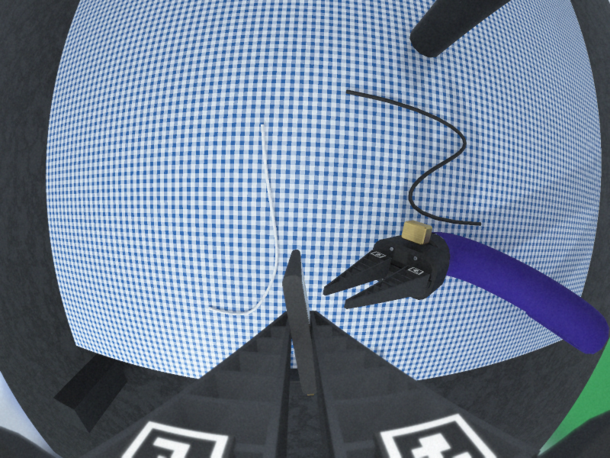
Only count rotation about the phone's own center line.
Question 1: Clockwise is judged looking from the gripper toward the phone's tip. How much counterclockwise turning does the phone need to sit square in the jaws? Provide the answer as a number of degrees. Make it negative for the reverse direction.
-8

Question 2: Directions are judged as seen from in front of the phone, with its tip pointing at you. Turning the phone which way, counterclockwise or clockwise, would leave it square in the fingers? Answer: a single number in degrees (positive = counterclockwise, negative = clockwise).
8

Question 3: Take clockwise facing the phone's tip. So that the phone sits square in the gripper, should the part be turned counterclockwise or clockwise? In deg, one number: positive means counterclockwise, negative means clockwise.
8

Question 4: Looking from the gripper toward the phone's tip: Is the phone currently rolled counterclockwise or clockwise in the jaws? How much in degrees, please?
Counterclockwise, 8°
